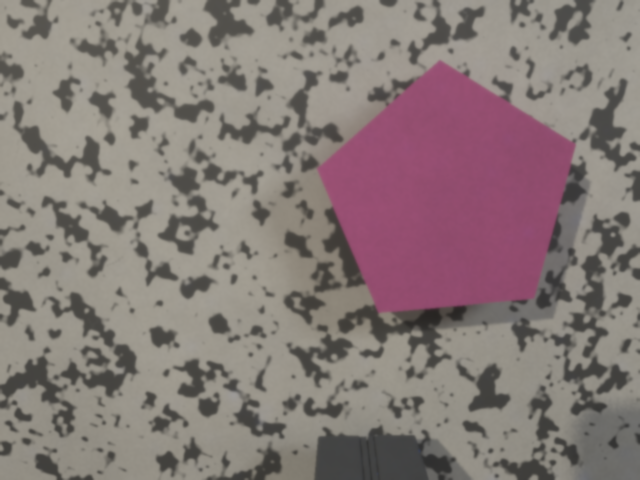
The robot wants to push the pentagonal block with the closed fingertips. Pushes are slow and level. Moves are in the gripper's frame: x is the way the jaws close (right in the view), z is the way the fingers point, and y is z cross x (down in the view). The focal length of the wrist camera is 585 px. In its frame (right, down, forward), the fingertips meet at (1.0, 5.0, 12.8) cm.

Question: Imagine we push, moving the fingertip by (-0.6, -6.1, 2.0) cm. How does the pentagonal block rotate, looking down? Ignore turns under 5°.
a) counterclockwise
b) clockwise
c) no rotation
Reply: b

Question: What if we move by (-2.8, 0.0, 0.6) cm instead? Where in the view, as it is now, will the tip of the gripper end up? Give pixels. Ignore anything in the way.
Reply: (242, 448)

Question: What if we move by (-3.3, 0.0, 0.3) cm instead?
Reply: (217, 458)
